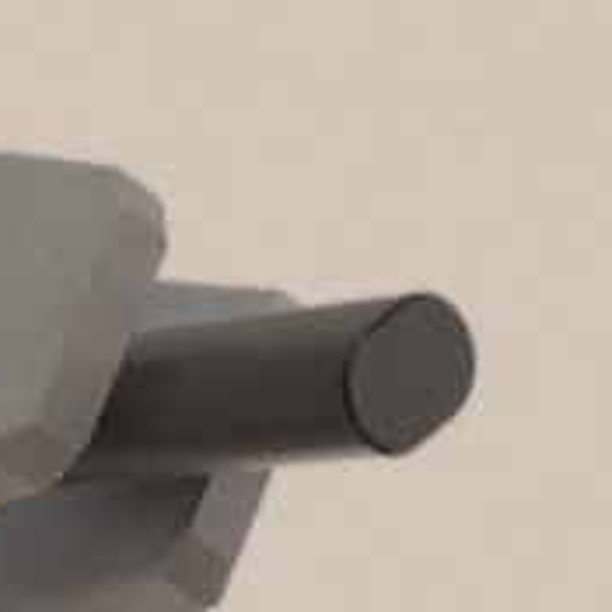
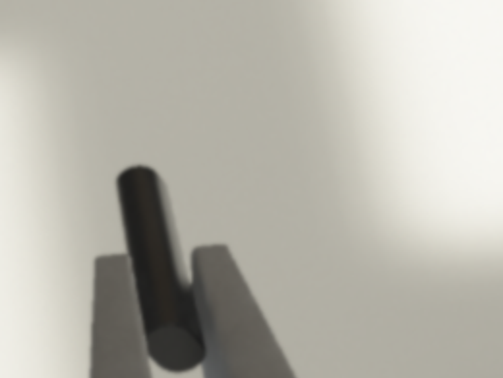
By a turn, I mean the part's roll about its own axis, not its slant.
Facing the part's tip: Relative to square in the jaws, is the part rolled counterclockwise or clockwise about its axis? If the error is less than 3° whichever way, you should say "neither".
Clockwise

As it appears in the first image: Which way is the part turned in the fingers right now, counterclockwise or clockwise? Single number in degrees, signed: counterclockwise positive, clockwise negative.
-27.7

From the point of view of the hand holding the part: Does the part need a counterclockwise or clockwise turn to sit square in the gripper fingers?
Clockwise

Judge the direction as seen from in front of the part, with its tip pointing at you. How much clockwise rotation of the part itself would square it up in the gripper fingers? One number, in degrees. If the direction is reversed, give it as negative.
-27.7

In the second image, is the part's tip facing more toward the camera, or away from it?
Away
